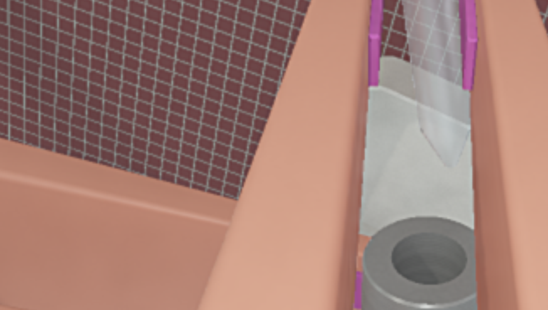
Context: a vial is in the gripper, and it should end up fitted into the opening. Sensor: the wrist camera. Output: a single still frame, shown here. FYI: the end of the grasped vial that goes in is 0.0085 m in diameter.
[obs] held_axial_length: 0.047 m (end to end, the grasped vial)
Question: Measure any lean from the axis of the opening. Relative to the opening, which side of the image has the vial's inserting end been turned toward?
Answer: Right
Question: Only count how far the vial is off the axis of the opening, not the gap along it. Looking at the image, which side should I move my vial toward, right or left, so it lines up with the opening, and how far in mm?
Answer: Left, 2.5 mm
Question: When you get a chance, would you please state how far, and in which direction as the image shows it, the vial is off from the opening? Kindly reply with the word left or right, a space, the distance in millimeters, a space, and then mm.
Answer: right 2.5 mm
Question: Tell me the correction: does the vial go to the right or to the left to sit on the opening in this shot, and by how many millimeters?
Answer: To the left, 2.5 millimeters
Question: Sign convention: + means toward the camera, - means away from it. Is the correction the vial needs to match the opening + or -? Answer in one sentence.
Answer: The correction is +.
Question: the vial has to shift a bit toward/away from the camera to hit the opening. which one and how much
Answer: toward, 4.9 mm
